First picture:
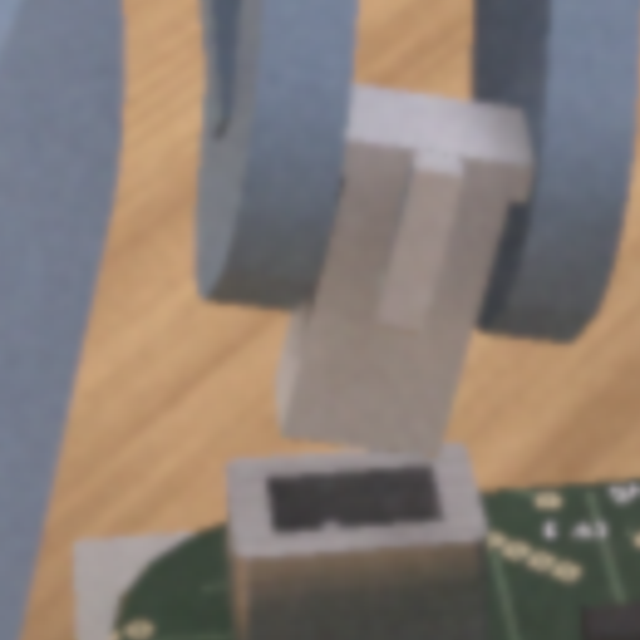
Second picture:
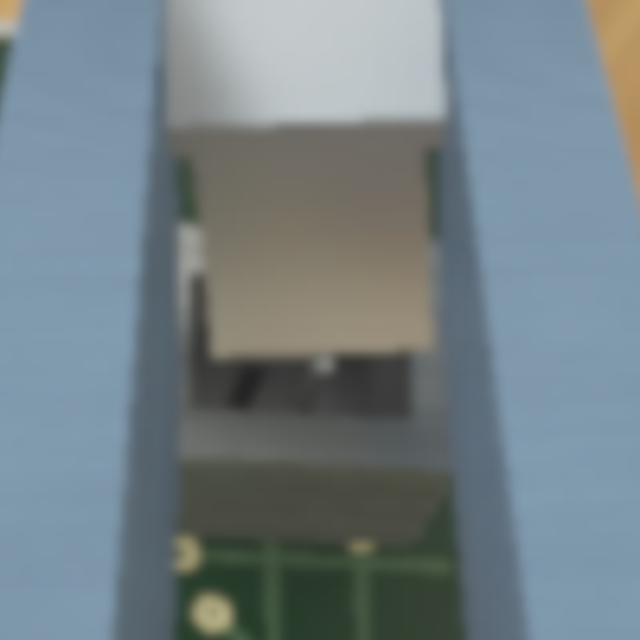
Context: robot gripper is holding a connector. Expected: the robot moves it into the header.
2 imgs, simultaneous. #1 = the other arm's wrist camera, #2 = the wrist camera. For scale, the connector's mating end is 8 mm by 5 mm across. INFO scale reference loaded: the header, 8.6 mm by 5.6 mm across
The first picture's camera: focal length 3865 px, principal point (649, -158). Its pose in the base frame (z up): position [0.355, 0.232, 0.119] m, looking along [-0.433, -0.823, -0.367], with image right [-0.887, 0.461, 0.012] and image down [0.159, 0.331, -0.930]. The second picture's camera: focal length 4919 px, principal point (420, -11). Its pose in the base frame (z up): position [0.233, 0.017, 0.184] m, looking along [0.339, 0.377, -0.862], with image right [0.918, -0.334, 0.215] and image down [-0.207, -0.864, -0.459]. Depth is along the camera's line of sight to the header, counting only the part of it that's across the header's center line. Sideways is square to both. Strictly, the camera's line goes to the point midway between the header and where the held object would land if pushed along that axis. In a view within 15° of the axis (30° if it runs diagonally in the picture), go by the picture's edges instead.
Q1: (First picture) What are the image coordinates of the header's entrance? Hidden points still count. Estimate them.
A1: (354, 498)
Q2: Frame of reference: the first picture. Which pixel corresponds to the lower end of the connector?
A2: (354, 422)
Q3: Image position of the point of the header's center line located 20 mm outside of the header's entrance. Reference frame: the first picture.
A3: (347, 139)
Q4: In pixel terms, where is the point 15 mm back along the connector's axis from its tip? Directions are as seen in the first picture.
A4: (422, 165)
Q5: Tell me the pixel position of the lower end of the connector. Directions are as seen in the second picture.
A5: (320, 297)
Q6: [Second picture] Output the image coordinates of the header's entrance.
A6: (300, 346)
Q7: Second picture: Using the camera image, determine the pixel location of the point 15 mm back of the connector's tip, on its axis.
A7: (307, 88)
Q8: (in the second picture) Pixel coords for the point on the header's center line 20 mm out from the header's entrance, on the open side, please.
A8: (413, 114)
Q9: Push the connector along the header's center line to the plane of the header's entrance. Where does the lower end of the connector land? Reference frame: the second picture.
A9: (297, 344)
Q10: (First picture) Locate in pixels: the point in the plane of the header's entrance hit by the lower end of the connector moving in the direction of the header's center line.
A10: (356, 499)
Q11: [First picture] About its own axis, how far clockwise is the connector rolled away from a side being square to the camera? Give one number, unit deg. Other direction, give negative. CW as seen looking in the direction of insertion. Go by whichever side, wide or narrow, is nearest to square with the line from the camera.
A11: -13
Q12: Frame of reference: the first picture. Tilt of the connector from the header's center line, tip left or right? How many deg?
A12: left, 13 deg
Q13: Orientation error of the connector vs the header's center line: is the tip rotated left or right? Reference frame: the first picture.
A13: left
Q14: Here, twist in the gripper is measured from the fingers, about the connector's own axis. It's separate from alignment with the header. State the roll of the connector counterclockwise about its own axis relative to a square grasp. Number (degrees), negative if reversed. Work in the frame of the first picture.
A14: 0
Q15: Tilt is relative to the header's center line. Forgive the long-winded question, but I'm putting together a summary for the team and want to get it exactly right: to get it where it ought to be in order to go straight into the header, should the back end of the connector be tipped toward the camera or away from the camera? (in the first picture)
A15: Away
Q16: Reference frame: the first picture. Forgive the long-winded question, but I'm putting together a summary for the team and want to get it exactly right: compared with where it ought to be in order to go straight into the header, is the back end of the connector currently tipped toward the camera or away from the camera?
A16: Toward
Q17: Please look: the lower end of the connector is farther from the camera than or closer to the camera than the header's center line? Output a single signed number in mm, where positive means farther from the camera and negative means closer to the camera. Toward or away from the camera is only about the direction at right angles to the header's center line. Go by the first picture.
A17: -0.1
